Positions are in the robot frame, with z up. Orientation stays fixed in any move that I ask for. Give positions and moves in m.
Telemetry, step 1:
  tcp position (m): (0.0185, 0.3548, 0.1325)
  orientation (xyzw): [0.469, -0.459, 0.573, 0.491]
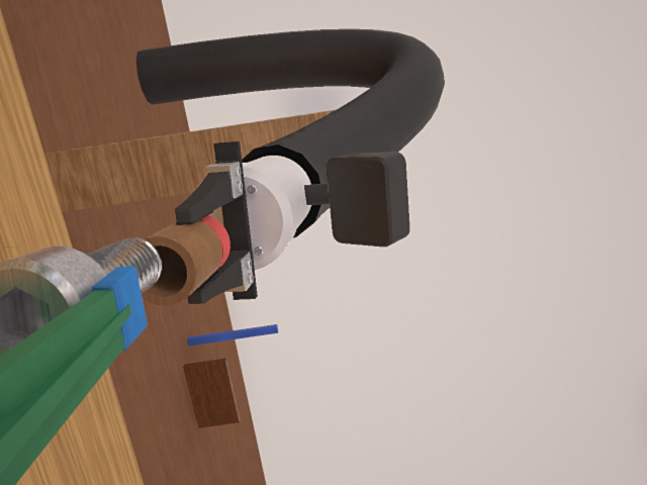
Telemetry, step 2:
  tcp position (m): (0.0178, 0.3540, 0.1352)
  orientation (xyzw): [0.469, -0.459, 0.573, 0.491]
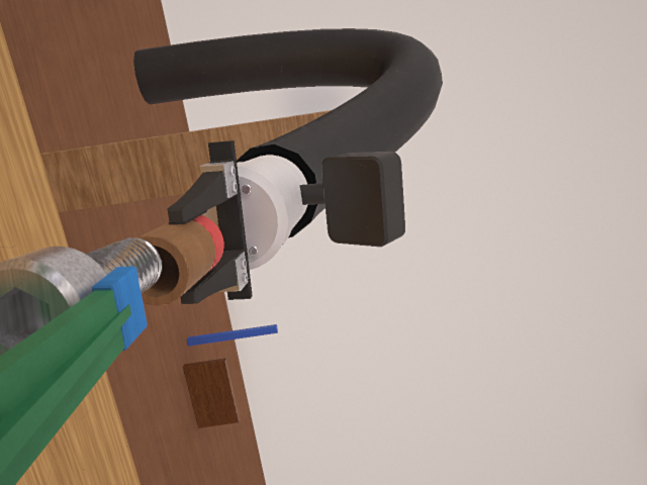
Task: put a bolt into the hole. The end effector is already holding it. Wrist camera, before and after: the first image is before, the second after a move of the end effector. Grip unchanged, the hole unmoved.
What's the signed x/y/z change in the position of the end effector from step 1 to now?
(-0.0007, -0.0008, 0.0027)
